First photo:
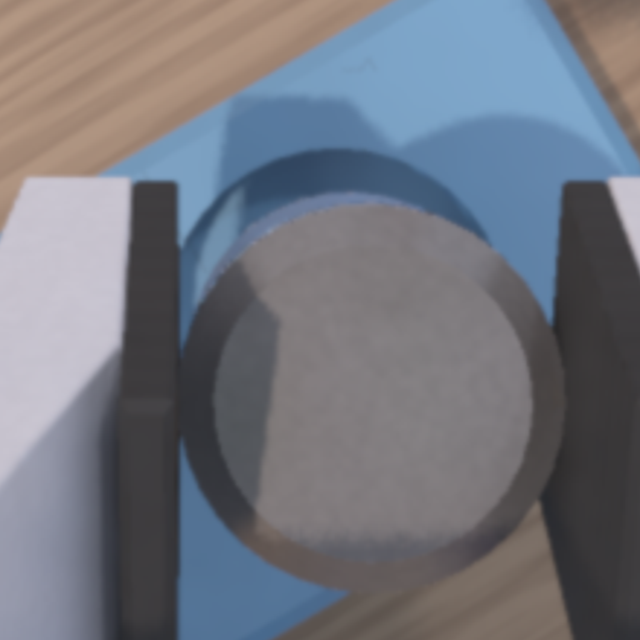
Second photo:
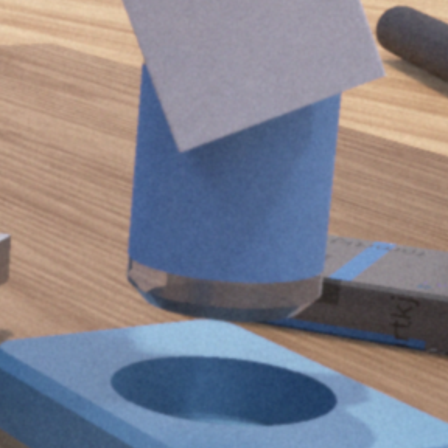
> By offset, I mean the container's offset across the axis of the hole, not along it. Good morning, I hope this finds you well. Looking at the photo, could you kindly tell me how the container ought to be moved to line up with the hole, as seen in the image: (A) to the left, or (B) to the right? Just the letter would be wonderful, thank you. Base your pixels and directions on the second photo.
B
